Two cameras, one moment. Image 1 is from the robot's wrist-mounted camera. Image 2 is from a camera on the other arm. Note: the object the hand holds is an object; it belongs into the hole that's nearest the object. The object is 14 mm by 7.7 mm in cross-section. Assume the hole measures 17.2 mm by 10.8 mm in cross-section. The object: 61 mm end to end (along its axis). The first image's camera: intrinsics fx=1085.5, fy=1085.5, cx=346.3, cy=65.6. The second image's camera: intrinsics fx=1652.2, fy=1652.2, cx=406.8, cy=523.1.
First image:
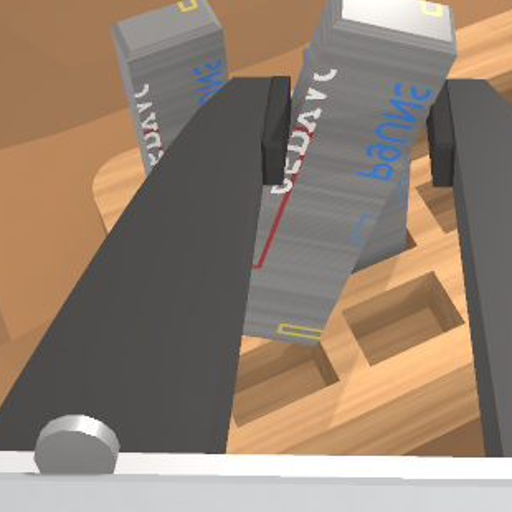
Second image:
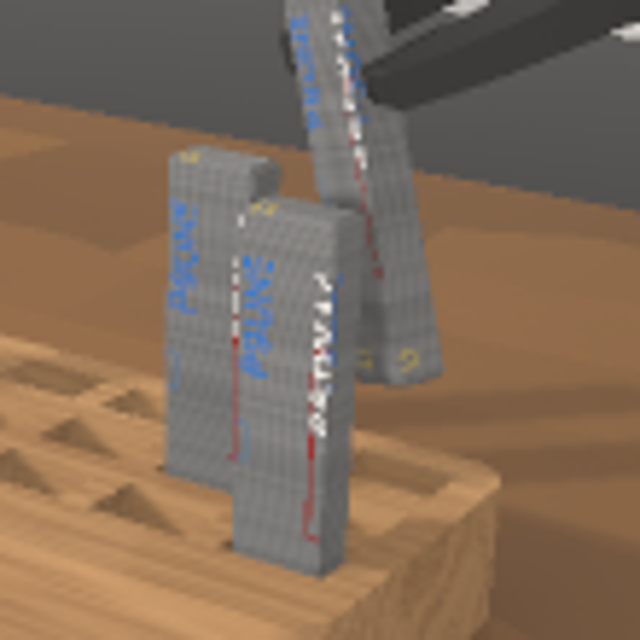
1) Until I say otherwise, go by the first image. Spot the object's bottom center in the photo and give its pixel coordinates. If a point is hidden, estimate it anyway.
[267, 319]
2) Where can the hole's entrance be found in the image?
[275, 374]
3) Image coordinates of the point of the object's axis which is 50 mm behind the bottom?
[366, 83]
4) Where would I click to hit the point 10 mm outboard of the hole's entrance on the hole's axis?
[272, 344]
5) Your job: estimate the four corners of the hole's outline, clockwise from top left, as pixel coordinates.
[211, 367], [310, 324], [340, 380], [237, 428]
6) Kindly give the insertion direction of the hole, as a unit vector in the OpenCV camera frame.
[0.00, 0.66, 0.75]
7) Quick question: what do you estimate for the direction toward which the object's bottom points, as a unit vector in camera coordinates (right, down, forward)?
[-0.28, 0.70, 0.66]
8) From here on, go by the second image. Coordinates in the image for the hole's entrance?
[395, 473]
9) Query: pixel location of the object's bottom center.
[398, 380]
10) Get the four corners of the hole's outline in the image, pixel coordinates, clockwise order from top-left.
[331, 471], [364, 449], [459, 474], [429, 498]
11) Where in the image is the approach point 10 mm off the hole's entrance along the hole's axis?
[400, 413]
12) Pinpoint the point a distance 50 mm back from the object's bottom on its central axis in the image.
[340, 43]
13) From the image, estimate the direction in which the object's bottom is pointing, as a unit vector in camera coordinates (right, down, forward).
[0.17, 0.95, 0.26]
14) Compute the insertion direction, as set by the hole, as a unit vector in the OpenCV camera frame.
[-0.07, 0.90, 0.43]
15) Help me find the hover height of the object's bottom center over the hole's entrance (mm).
15.8 mm
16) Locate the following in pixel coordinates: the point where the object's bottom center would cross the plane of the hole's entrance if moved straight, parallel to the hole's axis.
[392, 475]
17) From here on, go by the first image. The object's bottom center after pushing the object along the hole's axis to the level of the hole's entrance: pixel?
[273, 368]
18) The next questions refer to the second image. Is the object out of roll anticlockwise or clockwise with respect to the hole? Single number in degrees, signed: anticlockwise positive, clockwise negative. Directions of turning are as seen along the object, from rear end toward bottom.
-27
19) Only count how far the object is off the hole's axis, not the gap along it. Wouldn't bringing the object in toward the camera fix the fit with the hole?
No
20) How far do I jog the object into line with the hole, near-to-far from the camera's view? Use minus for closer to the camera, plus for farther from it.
+0.9 mm
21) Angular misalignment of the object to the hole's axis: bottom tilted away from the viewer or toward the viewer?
Toward
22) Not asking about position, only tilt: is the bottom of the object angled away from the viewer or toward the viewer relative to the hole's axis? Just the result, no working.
Toward
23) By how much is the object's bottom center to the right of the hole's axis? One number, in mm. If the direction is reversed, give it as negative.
-0.5
